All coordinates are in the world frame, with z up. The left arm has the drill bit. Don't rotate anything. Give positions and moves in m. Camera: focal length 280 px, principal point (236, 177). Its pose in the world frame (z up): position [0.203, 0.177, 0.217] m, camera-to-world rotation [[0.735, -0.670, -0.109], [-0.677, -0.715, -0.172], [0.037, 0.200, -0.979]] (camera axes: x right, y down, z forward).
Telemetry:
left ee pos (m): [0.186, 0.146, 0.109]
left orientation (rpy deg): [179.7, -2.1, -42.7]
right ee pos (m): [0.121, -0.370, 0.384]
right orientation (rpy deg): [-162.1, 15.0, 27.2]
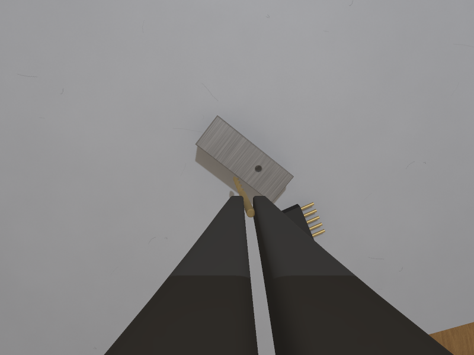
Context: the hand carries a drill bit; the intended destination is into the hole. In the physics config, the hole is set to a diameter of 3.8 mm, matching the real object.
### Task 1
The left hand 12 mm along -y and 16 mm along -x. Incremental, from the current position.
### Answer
[-0.016, -0.012, 0.000]
